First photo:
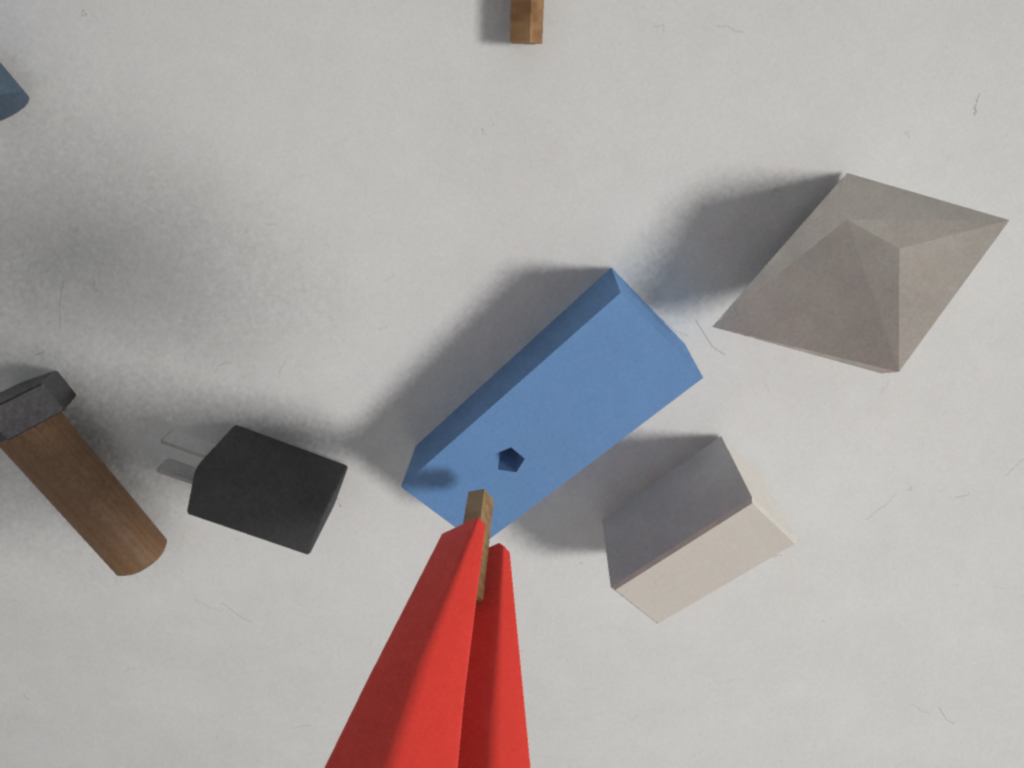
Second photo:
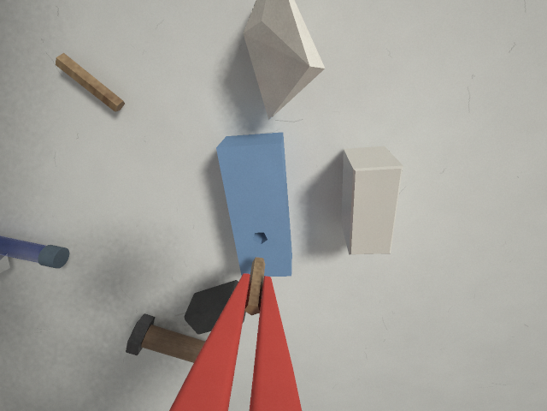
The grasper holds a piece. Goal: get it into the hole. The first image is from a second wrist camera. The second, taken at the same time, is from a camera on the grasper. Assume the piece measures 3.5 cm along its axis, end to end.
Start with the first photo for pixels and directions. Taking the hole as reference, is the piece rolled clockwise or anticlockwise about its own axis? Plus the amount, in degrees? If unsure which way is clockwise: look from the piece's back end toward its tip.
Clockwise, 13°
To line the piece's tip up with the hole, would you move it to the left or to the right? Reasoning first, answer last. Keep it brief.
Tip at [479, 498], hole at [508, 460]
Gap along the axis ≈ 9.5 mm
Pushed straight in, it lands at [482, 478]
Its miss has a component of 23.3 px to the left
Scale that way ≈ 3.3 px/mm
Offset = 23.3 / 3.3 = 7.1 mm
So: Right
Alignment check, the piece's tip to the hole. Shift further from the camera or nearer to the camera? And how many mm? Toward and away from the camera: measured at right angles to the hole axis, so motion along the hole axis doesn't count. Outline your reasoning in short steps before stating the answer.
The first photo: tip at [479, 498], hole at [508, 460]
The second photo: tip at [258, 261], hole at [260, 237]
Let g be the gap along the axis, d the offset away from the first photo's camera, and s the offset to the right in the first photo
s ≈ -7.1 mm
In the first photo it looks 11.9 mm out along the axis: 0.59 g + 0.81 d + 0.03 s = 11.9
In the second photo it looks 2.2 mm across the axis (right is positive): 0.8 d + 0.6 s = 2.2
Solving: g = 9.4 mm, d = 8.1 mm
So: Nearer, 8.1 mm
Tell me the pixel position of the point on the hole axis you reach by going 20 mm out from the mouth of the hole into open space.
[504, 504]
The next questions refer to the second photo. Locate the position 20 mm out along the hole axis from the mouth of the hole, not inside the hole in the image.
[255, 259]
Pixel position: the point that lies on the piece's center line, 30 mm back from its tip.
[253, 302]
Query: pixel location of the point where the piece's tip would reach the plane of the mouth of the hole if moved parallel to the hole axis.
[260, 251]
